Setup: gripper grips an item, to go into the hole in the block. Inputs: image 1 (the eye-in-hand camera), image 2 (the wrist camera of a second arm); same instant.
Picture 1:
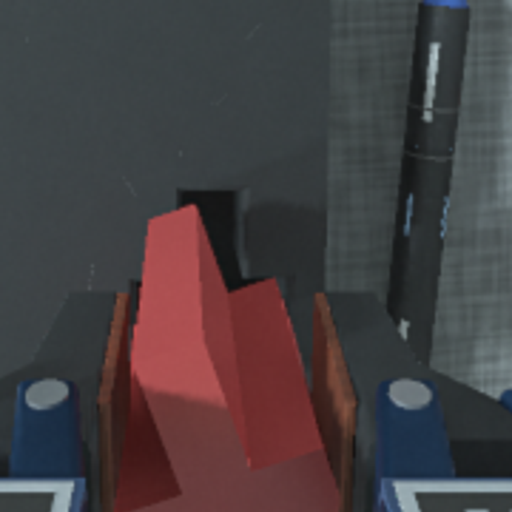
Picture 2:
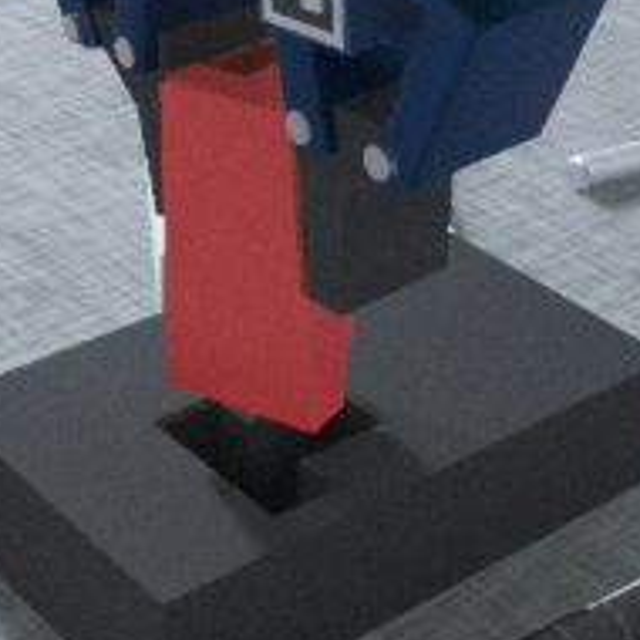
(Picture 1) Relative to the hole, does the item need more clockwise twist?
Yes.

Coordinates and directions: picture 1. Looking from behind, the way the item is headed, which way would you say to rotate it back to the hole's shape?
Clockwise.

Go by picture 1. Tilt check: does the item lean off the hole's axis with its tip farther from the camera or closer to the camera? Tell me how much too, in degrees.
0.7° farther

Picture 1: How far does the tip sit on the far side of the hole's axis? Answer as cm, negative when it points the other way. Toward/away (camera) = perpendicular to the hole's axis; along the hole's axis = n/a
-0.2

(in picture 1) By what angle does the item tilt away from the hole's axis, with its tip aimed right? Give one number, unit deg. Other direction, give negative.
2.2

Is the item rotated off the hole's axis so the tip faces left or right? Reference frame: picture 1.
right
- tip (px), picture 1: (196, 279)
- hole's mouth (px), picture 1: (212, 267)
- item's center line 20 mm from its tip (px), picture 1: (199, 333)
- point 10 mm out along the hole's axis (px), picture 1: (217, 290)
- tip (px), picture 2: (285, 369)
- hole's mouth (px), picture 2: (288, 432)
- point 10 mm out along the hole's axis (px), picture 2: (290, 379)
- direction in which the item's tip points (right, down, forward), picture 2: [-0.05, 0.80, 0.60]
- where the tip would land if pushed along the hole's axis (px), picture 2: (283, 418)
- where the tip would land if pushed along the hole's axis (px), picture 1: (193, 259)
